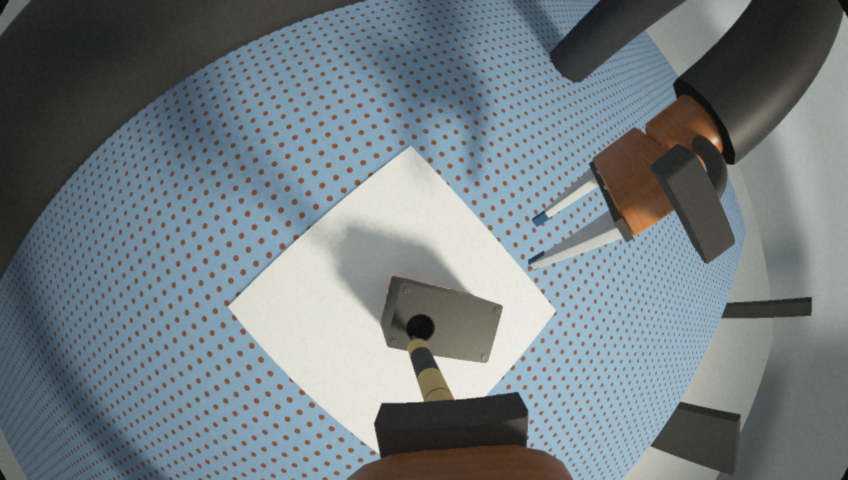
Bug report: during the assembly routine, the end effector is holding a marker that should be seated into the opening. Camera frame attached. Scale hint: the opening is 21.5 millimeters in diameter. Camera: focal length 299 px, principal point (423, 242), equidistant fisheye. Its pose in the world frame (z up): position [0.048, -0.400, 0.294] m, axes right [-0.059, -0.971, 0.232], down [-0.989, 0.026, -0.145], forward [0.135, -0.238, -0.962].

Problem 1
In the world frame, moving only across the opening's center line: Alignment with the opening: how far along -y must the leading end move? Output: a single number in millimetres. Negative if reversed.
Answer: 6.2

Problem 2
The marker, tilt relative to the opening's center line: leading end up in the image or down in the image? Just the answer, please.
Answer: Up

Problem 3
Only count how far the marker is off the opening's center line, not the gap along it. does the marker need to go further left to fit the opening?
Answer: no

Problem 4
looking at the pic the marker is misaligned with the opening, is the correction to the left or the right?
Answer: to the right

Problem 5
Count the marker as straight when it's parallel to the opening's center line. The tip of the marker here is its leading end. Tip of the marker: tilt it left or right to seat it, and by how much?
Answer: Left by 2.0°

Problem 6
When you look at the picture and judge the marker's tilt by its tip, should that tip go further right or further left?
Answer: The tip should go further left.

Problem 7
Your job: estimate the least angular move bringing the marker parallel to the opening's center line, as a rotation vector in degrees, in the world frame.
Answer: [2, 5, 0]

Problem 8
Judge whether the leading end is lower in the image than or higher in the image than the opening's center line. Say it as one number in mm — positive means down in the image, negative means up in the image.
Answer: 5.7

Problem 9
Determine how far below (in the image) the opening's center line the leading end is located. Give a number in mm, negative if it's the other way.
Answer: 5.7

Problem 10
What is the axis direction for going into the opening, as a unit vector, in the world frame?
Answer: [0.11, -0.03, -0.99]
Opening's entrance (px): (420, 328)
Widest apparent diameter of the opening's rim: 28 px
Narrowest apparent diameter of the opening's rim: 26 px
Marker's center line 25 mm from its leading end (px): (418, 349)
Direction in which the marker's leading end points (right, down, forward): [-0.17, -0.06, 0.98]

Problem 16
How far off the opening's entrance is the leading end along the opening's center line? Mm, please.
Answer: Hard to tell at this size: about 0 to 15 mm. A closer look would settle it.
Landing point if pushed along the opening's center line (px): (412, 335)
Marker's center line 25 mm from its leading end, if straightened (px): (419, 345)
